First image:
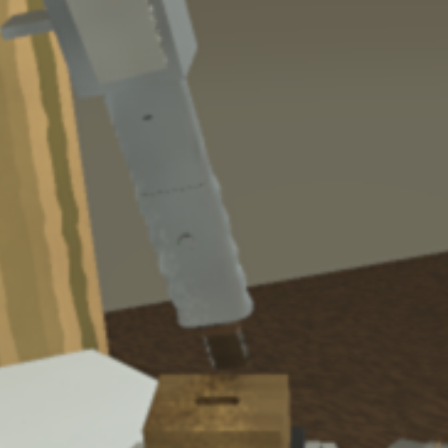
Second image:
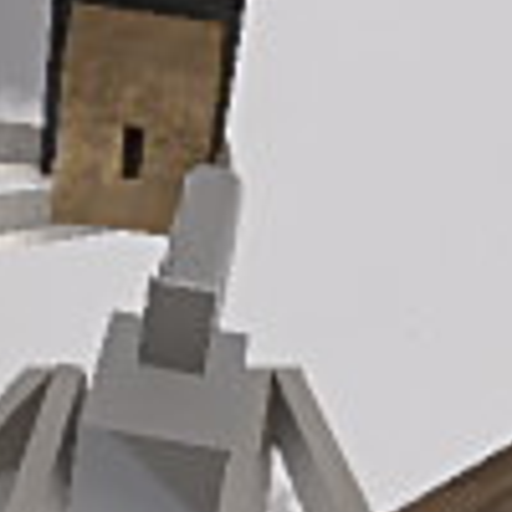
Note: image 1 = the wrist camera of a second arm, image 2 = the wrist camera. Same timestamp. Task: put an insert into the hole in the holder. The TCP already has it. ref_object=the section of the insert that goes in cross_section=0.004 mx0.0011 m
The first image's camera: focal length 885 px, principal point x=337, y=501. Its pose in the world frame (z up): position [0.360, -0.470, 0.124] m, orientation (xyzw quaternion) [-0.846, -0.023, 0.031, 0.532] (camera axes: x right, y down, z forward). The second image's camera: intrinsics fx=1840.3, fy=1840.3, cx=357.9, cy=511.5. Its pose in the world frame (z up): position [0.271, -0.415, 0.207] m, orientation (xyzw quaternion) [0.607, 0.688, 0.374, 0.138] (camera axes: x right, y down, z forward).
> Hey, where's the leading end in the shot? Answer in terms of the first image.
x=232, y=365

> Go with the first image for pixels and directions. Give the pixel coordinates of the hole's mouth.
x=217, y=401

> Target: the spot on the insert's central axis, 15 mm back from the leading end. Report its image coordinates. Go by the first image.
x=192, y=240

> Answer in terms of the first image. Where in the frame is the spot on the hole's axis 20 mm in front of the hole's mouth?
x=197, y=211

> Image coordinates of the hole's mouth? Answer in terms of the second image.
x=132, y=153

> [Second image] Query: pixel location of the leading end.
x=218, y=178

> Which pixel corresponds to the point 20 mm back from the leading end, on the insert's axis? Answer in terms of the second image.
x=189, y=305

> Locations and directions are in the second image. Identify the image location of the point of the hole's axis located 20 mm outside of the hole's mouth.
x=114, y=325

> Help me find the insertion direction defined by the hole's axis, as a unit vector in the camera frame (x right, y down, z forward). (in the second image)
[-0.03, -0.69, 0.72]

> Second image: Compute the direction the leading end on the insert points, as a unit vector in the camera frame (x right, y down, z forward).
[0.03, -0.55, 0.83]

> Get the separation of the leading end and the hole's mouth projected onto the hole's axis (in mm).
0

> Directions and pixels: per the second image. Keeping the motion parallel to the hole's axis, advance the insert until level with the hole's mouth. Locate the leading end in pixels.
x=218, y=175

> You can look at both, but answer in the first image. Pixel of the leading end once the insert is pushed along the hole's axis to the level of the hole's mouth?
x=232, y=369

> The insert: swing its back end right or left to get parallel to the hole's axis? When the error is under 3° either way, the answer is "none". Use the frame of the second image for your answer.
right

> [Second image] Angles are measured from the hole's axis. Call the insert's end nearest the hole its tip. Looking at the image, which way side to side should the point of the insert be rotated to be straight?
Left

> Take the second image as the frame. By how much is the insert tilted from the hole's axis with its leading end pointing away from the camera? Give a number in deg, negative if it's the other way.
10

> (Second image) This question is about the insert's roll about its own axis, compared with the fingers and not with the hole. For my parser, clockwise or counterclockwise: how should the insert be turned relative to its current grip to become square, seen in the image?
counterclockwise

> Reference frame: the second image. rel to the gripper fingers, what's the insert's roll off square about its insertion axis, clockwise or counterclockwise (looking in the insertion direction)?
clockwise

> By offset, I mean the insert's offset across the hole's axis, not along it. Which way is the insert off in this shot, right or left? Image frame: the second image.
It's off to the right.

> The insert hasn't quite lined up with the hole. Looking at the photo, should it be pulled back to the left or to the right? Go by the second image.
It should be pulled back to the left.

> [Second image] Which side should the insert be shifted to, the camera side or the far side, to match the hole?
The camera side, 1 mm.

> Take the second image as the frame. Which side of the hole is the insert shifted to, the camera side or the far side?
The far side, 1 mm.
